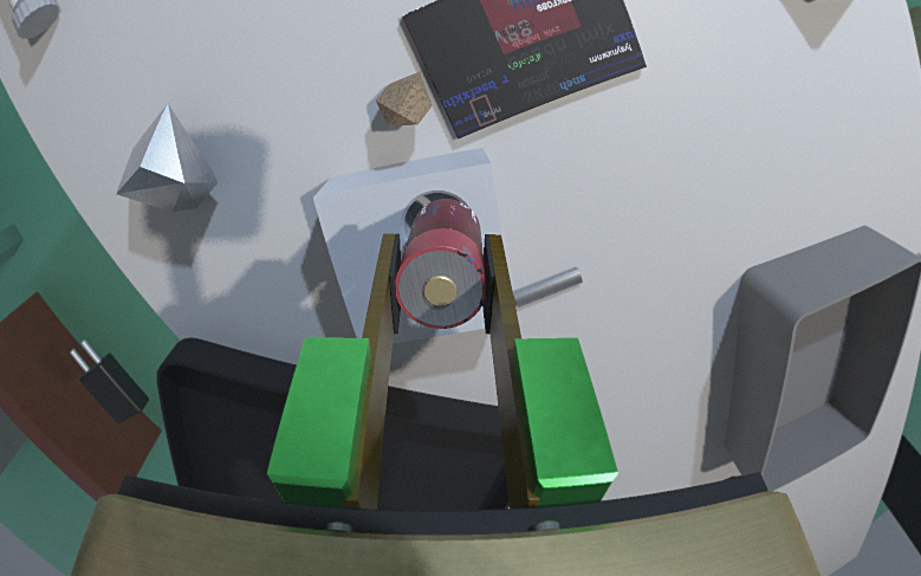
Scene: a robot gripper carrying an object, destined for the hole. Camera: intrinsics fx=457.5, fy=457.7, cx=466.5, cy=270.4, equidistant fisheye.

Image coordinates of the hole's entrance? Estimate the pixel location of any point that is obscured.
(437, 225)

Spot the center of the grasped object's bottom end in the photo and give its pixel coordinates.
(446, 231)

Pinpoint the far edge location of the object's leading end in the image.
(447, 262)

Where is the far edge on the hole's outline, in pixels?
(438, 256)

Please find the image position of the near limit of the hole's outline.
(436, 193)

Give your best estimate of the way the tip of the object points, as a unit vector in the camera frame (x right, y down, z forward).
[-0.01, -0.41, 0.91]

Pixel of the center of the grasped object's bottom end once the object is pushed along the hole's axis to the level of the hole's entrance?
(445, 221)

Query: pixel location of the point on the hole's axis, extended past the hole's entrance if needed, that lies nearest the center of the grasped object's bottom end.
(437, 236)

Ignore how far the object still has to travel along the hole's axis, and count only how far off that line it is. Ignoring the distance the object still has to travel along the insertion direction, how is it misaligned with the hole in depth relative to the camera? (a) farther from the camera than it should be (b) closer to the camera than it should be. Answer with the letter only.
b

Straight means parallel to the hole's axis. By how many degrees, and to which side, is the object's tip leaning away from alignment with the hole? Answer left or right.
3.1 degrees, right

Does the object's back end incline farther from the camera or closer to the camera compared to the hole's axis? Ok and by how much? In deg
Closer, 1.8°

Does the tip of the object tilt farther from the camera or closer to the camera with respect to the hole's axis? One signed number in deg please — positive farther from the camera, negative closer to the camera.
1.8

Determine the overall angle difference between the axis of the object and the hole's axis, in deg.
3.6°
